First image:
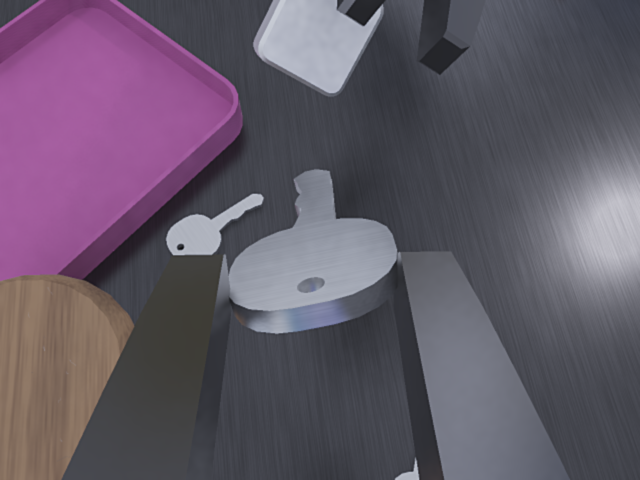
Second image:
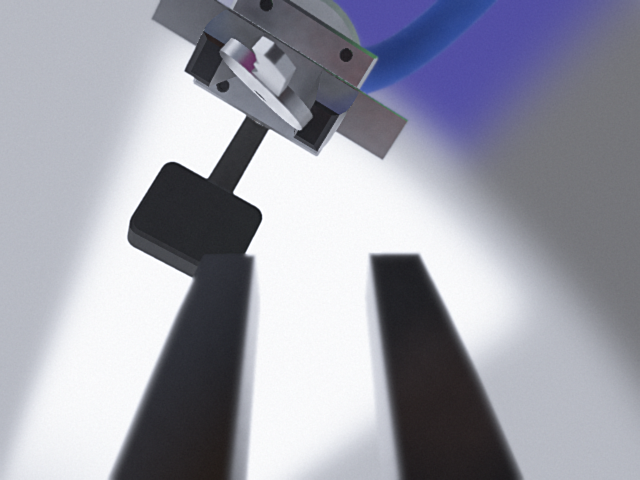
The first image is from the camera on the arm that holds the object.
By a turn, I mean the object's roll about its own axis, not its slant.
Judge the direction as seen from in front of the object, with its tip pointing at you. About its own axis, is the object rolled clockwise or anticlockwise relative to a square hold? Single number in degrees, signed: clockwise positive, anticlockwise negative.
12
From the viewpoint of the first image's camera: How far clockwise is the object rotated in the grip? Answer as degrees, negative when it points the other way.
-12
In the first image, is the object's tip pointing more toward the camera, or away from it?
away
